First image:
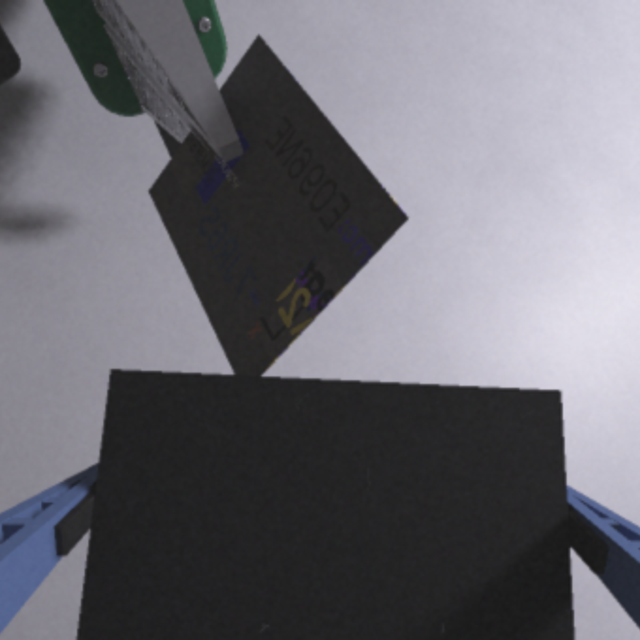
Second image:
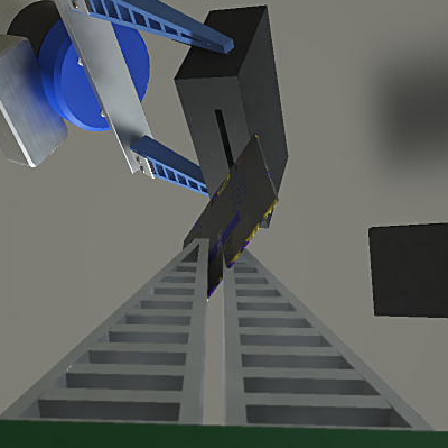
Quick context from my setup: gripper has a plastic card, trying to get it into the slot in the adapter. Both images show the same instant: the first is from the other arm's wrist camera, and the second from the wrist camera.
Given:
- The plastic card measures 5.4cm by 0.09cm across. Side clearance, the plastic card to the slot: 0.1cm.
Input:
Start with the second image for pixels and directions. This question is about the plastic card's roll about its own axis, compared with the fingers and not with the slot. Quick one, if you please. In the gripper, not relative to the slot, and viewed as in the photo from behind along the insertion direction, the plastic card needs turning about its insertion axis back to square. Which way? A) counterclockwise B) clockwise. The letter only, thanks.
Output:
A
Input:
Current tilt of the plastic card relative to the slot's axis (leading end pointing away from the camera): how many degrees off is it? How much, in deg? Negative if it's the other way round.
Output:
32
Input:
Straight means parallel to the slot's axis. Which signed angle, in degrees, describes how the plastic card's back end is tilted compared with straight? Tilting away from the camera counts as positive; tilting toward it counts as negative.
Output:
-32°
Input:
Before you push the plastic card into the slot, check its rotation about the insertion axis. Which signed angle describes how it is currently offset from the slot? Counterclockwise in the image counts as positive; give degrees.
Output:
-41°
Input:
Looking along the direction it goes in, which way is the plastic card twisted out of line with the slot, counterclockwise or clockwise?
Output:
It's twisted 41° clockwise out of line.
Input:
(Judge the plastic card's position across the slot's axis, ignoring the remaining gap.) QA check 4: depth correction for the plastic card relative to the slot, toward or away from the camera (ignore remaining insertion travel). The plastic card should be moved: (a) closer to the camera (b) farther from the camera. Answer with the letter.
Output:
b
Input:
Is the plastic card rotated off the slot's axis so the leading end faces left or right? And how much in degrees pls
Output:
Left, 6 degrees
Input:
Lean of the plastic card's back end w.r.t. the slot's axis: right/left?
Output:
Right
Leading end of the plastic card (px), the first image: (320, 312)
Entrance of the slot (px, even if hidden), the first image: (337, 404)
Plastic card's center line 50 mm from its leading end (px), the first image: (243, 186)
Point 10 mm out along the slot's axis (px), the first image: (338, 359)
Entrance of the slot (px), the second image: (230, 163)
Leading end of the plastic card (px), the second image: (218, 189)
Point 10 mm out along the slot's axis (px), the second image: (225, 178)
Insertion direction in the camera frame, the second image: [0.28, -0.77, 0.57]
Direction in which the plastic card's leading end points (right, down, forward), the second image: [0.04, -0.40, 0.91]
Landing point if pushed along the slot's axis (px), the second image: (231, 155)
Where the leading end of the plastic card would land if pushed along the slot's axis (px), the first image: (316, 405)
